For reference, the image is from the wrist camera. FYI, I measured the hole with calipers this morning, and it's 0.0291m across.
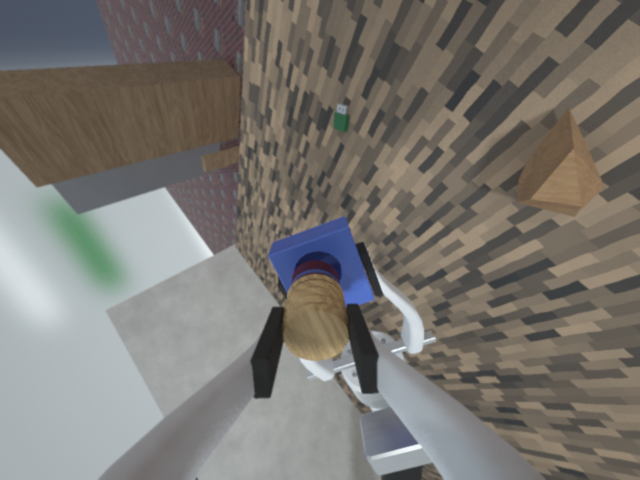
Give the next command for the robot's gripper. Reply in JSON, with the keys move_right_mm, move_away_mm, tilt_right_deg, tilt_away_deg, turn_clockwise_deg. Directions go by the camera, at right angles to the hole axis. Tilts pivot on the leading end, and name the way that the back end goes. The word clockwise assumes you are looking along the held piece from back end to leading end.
{"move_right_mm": 1.9, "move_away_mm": -2.8, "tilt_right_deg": 0, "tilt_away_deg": 0, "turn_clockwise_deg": 0}

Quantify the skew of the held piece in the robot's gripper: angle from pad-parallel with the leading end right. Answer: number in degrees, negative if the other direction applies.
0

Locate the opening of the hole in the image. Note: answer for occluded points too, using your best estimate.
(318, 273)

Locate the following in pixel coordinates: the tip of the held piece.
(315, 280)

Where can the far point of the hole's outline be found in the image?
(318, 292)

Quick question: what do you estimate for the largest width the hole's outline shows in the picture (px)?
47 px

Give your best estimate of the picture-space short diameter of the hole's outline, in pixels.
41 px

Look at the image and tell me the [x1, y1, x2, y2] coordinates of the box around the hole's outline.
[294, 251, 341, 292]

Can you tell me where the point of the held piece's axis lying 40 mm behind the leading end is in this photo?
(315, 327)

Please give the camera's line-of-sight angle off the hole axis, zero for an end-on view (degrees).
30 degrees

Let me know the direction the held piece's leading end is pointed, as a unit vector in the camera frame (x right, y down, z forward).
[-0.02, -0.39, 0.92]

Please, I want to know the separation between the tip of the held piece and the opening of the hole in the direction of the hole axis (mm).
3.5 mm

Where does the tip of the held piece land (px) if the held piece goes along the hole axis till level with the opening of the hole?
(315, 277)

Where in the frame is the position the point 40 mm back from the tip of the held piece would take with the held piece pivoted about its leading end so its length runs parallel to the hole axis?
(315, 327)
